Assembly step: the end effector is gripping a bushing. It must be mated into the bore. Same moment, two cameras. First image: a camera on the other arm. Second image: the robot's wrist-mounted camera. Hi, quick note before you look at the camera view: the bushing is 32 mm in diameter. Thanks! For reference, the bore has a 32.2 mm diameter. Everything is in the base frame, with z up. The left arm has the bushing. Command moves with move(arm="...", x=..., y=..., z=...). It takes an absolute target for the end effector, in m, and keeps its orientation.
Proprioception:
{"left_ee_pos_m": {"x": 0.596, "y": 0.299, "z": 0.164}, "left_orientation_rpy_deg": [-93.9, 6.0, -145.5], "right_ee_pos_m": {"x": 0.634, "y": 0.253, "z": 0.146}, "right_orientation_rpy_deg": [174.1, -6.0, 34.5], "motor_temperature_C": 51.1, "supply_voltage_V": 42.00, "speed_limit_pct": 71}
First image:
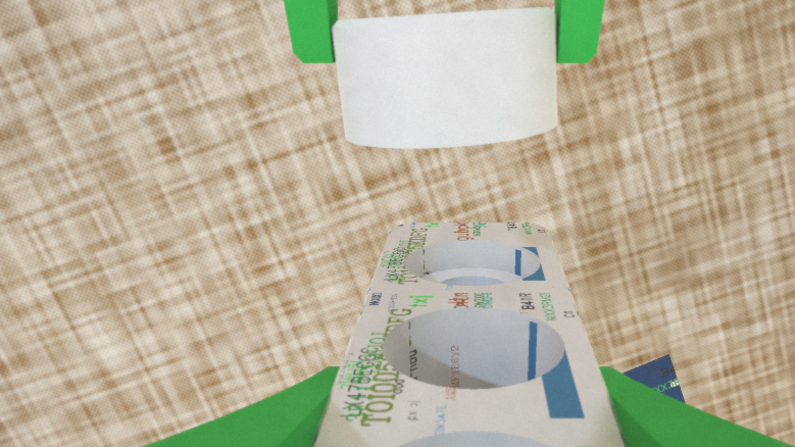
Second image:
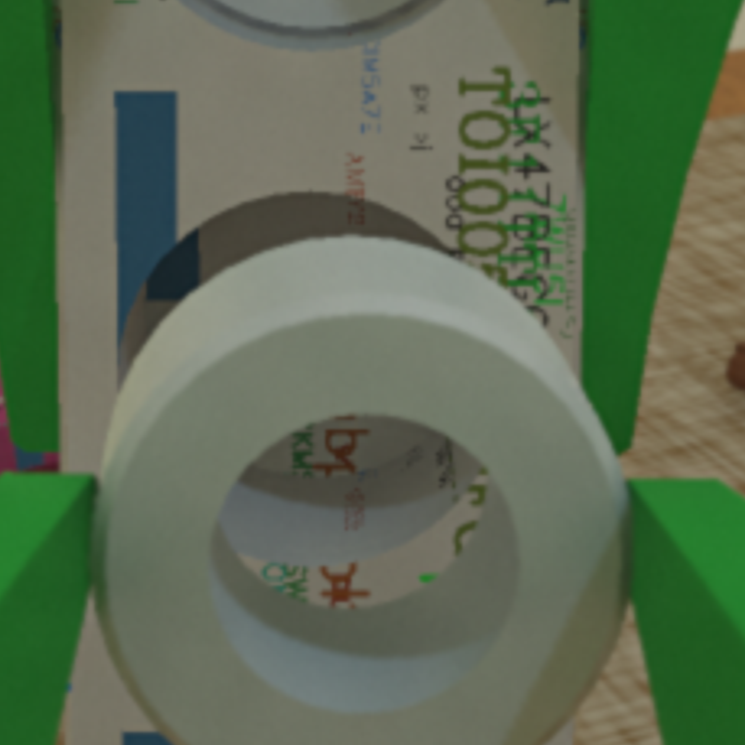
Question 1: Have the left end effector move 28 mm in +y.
move(arm="left", x=0.596, y=0.327, z=0.164)
